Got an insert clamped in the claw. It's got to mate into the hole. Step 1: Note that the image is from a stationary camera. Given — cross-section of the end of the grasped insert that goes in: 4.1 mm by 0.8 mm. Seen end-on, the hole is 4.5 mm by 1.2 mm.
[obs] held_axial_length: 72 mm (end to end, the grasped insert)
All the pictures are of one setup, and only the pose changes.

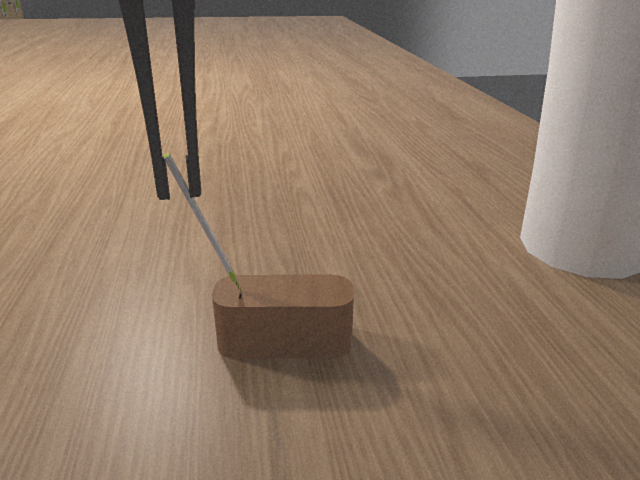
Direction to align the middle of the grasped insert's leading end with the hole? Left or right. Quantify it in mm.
1 mm left
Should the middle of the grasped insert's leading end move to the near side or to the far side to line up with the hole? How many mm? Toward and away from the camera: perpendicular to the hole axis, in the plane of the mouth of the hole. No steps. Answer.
4 mm to the near side
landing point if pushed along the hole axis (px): (241, 291)
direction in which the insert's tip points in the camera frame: [0.37, 0.82, 0.44]

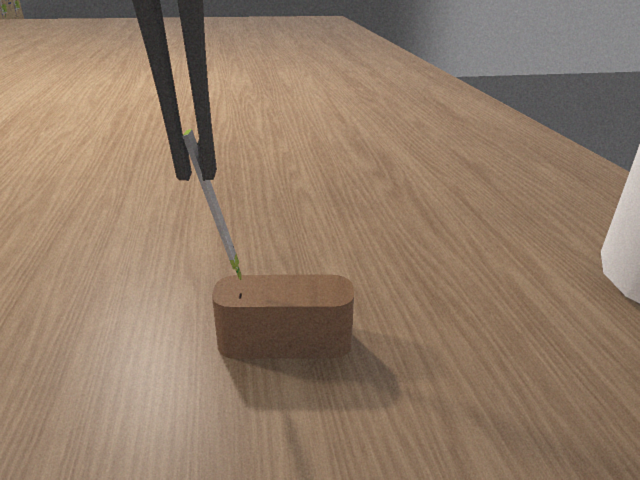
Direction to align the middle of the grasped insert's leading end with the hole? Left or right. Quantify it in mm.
1 mm left
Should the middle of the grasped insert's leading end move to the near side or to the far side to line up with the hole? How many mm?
0 mm
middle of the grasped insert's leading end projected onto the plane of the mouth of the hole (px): (242, 295)
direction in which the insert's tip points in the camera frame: [0.22, 0.84, 0.49]

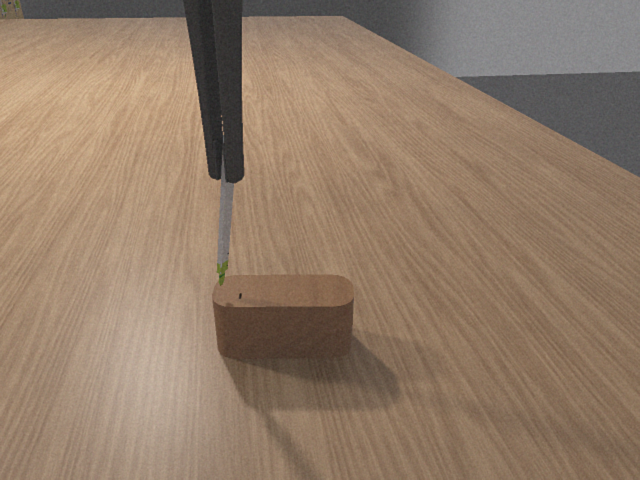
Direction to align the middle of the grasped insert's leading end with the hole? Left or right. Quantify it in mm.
8 mm right
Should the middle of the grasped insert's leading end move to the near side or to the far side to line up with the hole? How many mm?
2 mm to the near side
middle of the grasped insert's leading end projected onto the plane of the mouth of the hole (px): (222, 295)
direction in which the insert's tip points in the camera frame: [-0.13, 0.88, 0.45]

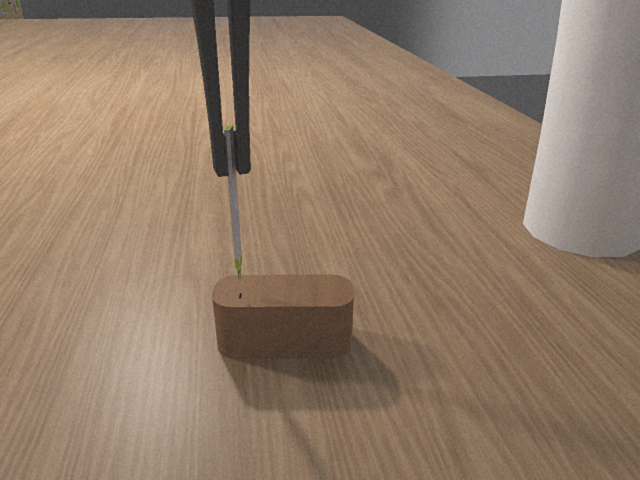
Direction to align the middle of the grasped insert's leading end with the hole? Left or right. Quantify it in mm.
0 mm
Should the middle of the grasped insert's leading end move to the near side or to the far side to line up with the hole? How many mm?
1 mm to the near side
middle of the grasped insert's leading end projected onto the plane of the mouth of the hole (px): (241, 294)
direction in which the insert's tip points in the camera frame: [-0.01, 0.88, 0.47]

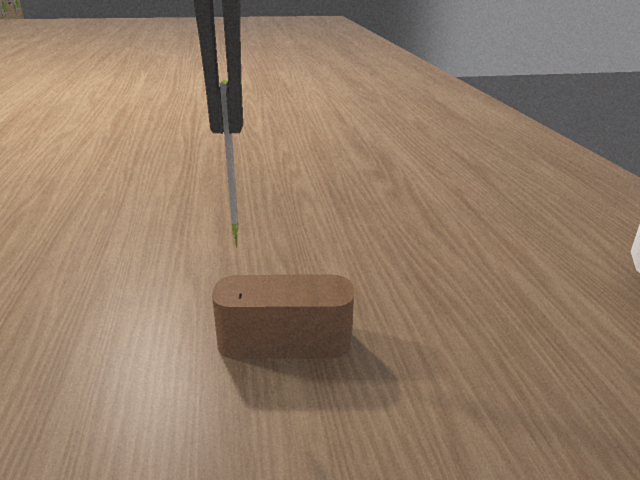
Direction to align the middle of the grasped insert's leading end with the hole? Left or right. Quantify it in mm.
0 mm
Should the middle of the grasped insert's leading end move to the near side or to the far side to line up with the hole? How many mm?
0 mm
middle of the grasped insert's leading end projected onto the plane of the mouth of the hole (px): (240, 295)
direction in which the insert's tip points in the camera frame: [-0.01, 0.88, 0.48]

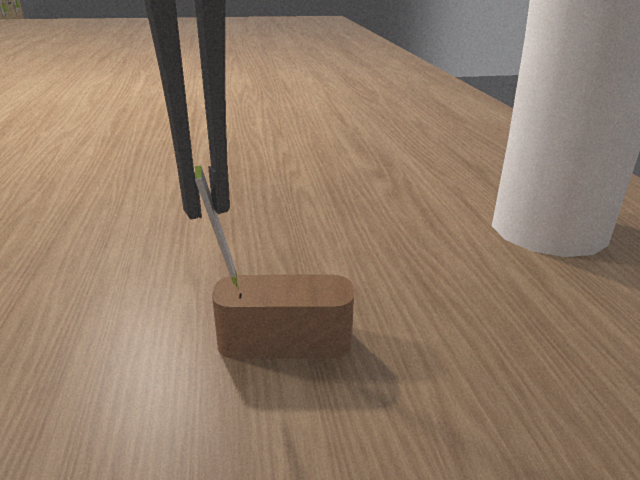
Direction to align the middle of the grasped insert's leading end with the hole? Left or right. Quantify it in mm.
1 mm right
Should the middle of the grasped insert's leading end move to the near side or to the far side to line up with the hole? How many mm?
5 mm to the far side
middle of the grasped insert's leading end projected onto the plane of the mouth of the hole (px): (239, 302)
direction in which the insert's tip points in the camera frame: [0.08, 0.63, 0.77]

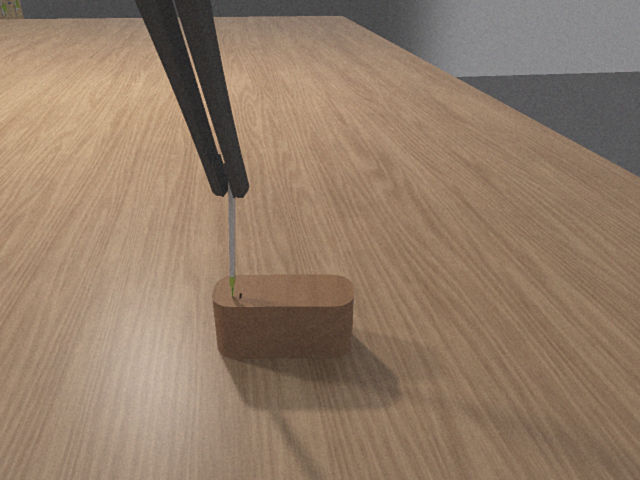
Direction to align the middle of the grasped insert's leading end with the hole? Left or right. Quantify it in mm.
4 mm right
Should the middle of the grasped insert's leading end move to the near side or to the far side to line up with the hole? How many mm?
1 mm to the far side
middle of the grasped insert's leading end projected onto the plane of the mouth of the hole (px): (232, 297)
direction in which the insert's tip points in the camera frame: [-0.07, 0.88, 0.46]

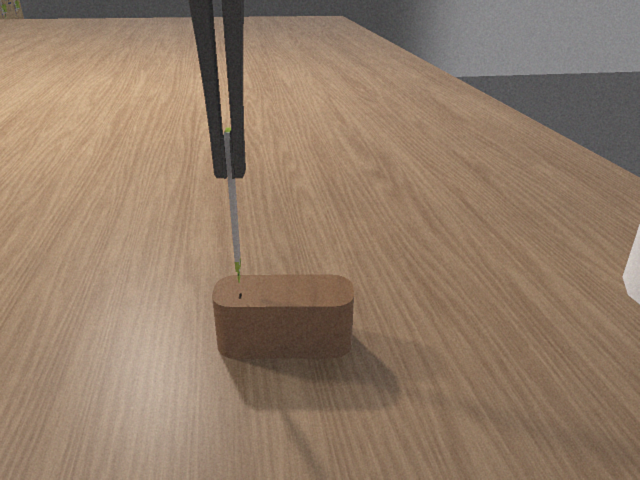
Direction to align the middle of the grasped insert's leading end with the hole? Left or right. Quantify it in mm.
0 mm
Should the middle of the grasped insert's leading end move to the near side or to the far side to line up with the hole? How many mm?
0 mm
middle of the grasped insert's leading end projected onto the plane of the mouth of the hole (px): (240, 295)
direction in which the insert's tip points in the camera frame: [-0.01, 0.88, 0.48]
